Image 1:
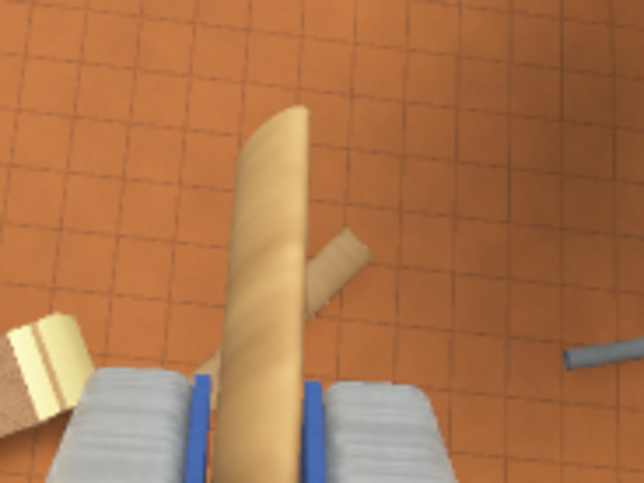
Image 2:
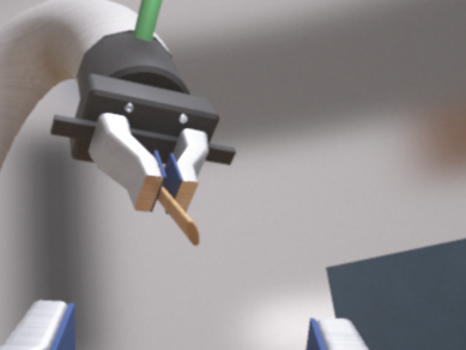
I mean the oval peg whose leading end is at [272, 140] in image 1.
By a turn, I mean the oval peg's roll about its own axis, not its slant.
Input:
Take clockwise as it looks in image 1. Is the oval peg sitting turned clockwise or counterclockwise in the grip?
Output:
Clockwise

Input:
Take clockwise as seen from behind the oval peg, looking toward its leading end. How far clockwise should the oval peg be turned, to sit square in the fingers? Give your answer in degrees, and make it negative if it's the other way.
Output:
-30

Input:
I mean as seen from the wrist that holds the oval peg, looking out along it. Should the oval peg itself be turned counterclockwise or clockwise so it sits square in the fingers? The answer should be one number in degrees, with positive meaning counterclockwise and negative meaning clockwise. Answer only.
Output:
30
